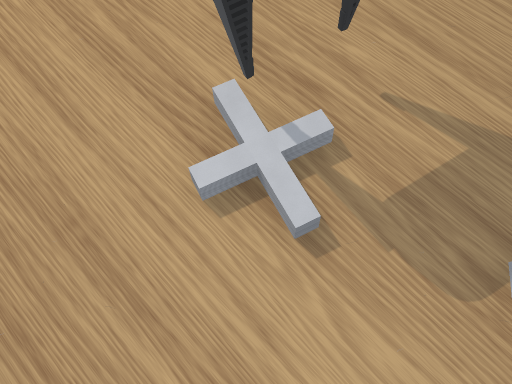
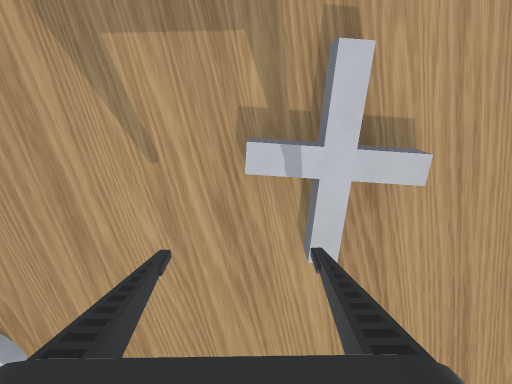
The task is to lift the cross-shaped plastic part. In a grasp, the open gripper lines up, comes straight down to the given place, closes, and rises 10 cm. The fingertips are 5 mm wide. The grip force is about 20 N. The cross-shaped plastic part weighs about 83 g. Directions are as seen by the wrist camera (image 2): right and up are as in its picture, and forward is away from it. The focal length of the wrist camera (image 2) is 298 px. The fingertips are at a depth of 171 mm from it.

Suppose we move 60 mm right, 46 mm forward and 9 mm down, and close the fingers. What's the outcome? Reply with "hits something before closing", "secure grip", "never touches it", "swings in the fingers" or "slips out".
secure grip
